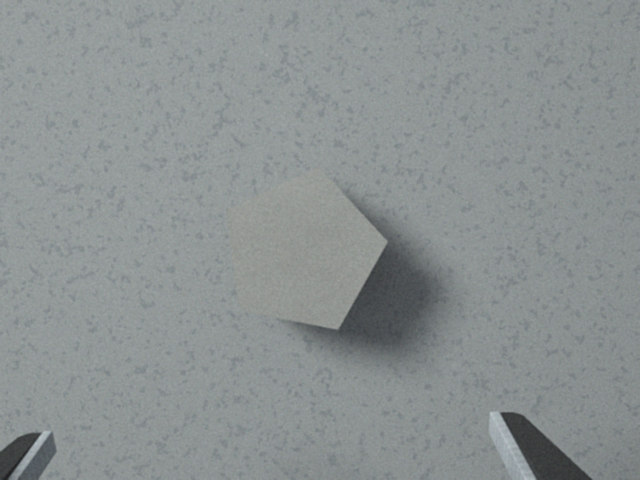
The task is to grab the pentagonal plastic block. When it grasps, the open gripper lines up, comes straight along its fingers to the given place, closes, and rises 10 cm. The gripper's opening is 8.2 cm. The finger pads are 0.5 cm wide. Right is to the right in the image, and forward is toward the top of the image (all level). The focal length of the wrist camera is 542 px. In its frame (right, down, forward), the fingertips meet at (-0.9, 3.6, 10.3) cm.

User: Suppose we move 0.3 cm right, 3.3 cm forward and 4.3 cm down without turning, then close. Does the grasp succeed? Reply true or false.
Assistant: true
